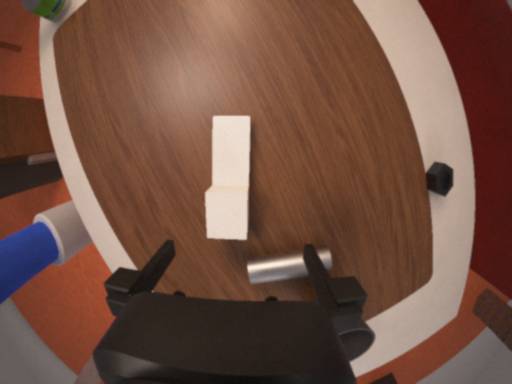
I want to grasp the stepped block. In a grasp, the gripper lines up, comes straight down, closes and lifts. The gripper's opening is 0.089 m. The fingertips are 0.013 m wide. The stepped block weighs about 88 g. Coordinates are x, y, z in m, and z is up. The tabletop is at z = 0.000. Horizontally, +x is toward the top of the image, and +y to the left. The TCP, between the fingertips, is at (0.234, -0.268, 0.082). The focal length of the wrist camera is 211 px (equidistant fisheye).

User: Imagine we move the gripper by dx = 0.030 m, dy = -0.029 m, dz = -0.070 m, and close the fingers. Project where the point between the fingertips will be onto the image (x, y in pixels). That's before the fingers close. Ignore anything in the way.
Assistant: (273, 186)

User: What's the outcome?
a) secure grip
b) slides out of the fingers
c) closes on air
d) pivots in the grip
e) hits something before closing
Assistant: e

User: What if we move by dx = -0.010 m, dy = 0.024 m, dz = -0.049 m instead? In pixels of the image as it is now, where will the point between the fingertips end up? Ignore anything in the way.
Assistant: (215, 234)

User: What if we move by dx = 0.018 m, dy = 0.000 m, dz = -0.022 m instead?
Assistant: (239, 216)
